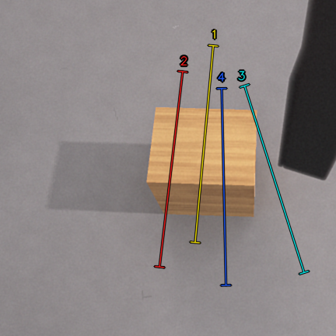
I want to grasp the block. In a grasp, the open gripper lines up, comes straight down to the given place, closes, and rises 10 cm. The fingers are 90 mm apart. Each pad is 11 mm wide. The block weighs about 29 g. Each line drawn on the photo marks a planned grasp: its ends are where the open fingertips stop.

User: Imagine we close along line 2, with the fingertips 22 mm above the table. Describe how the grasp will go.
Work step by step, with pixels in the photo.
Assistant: Open fingertips: (159, 266) and (182, 71)
Way in: clear.
The fingers overlap it by 14 mm from their tips.
Width at the pads: 32 mm
Once gripped, the pads press on it head-on.
Weight: about 29 g
Center of mass: (207, 165), 15 mm horizontally from the middle of where it's gripped
The pads can hold that.
Answer: It's held firmly, and lifts cleanly.
